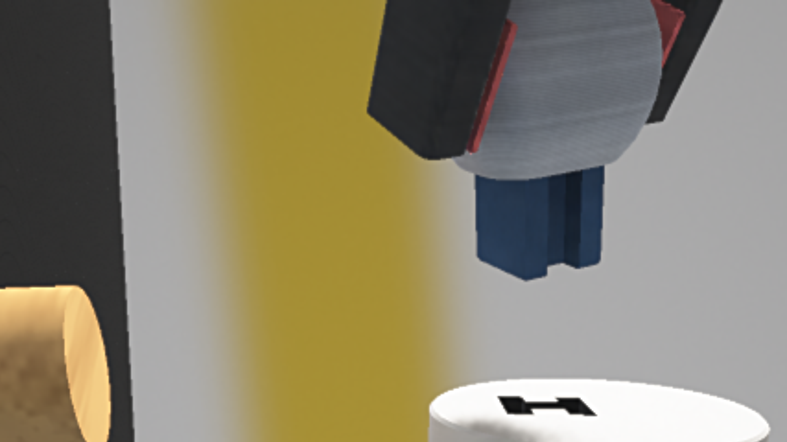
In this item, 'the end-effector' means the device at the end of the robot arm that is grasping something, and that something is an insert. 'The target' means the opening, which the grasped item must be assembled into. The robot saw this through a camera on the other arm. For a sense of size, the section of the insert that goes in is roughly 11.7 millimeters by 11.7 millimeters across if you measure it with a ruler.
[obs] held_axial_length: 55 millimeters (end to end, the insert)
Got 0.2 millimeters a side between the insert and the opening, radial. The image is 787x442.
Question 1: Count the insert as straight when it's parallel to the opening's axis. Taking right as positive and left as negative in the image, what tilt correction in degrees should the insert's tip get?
-3°
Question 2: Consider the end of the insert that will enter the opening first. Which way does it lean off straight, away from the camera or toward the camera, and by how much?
Away from the camera, 14°
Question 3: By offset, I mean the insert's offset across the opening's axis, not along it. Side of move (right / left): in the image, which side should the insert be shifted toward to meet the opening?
Right
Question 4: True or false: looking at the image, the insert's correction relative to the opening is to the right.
True
